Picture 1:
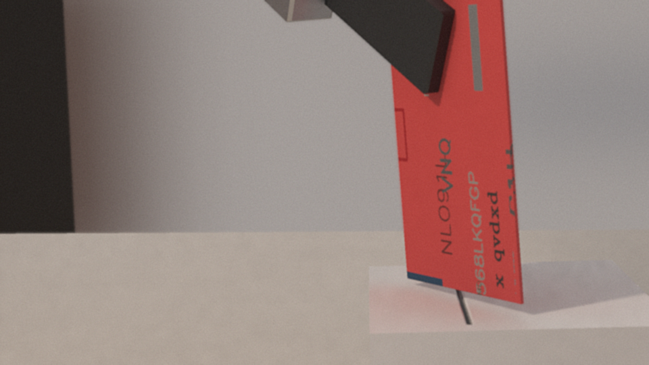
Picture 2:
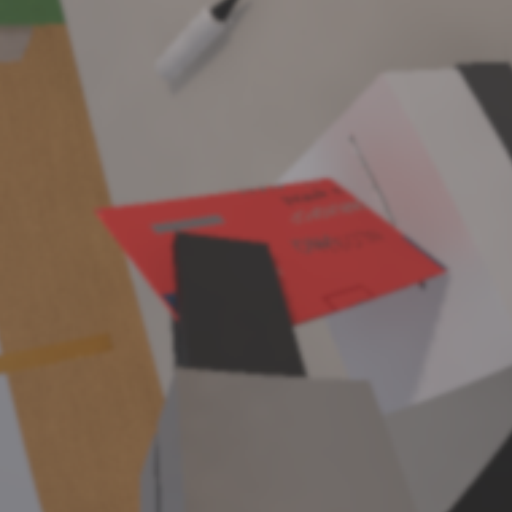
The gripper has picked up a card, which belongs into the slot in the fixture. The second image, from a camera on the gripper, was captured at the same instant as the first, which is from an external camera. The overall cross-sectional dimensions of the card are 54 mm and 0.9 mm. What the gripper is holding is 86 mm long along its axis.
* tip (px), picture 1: (462, 290)
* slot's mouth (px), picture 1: (462, 302)
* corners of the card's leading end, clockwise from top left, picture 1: (409, 279), (412, 278), (520, 303), (517, 303)
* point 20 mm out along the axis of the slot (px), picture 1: (461, 227)
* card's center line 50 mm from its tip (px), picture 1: (448, 102)
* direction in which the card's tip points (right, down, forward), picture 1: [0.08, 0.99, 0.11]
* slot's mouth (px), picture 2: (386, 209)
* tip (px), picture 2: (385, 221)
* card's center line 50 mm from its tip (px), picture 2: (262, 249)
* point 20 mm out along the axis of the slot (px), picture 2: (341, 221)
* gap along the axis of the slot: 2.6 mm
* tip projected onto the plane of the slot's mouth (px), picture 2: (391, 219)
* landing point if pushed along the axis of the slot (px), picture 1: (462, 300)
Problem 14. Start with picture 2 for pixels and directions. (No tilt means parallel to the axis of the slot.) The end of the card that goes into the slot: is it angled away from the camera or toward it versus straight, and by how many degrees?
Away from the camera, 3°
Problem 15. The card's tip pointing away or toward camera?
away
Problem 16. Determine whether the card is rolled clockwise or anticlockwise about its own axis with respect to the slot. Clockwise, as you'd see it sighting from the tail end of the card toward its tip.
anticlockwise
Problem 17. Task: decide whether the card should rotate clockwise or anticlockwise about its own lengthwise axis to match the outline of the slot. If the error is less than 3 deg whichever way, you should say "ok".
clockwise
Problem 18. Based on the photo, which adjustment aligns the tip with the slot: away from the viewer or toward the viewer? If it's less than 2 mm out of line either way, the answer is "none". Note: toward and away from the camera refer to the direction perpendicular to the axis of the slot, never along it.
none
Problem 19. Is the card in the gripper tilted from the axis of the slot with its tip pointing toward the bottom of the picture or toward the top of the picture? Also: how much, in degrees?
down, 1 deg
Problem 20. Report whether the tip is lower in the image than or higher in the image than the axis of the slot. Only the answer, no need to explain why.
lower
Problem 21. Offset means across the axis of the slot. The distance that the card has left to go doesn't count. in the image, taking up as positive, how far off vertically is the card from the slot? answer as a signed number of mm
-3.3 mm
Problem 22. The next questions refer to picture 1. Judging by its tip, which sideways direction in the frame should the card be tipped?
Left
